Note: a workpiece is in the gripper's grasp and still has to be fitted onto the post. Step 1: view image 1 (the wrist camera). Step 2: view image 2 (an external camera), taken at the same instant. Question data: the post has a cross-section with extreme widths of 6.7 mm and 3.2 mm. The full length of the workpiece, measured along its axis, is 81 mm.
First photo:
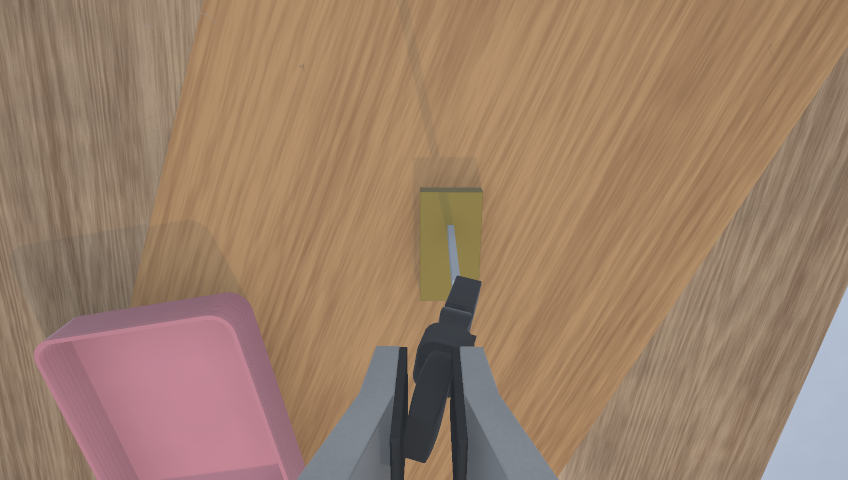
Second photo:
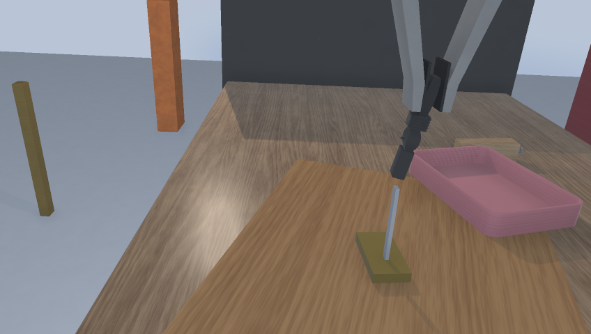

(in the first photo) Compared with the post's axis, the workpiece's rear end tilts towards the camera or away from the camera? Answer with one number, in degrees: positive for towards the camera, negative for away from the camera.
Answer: +3
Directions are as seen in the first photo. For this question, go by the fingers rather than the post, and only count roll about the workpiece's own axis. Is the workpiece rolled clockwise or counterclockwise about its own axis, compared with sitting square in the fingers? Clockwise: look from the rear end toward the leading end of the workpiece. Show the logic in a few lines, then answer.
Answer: Across its leading end, its midline runs from (453, 290) to (478, 296)
Square in the fingers, that would run from (453, 292) to (478, 294)
So it's rolled about 9° clockwise
Answer: clockwise
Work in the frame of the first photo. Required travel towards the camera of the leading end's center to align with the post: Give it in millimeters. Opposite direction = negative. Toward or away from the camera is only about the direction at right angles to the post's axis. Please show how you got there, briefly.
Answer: The first photo: leading end at (465, 293), post at (456, 288)
The second photo: leading end at (396, 175), post at (396, 187)
Let g be the gap along the axis, d the offset away from the first photo's camera, and s the offset to the right in the first photo
s ≈ 3.4 mm
In the first photo it looks 2.4 mm out along the axis: 0.44 g + 0.9 d - 0.02 s = 2.4
In the second photo it looks 9.4 mm out along the axis: 0.9 g + 0.38 d - 0.21 s = 9.4
Solving: g = 12.7 mm, d = -3.5 mm
Answer: -3.5
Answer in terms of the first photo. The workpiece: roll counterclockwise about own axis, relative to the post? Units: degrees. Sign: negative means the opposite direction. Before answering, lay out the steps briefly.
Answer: Across its leading end, its midline runs from (453, 290) to (478, 296)
Matched to the post, that would run from (453, 292) to (478, 294)
So it's rolled about 9° clockwise
Answer: -9
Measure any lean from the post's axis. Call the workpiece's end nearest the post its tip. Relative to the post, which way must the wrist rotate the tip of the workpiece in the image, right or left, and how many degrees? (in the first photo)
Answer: Left, 11 degrees
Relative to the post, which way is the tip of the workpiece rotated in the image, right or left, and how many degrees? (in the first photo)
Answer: Right, 11 degrees
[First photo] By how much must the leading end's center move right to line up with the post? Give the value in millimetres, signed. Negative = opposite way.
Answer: -3.4
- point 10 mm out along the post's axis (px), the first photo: (457, 299)
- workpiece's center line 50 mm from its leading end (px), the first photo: (441, 366)
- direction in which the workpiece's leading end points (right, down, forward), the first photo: [0.22, -0.32, 0.92]
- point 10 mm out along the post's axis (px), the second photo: (398, 176)
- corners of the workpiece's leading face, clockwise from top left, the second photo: (389, 170), (401, 173), (404, 180), (391, 177)
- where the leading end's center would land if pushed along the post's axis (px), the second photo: (394, 189)
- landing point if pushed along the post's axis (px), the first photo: (463, 279)
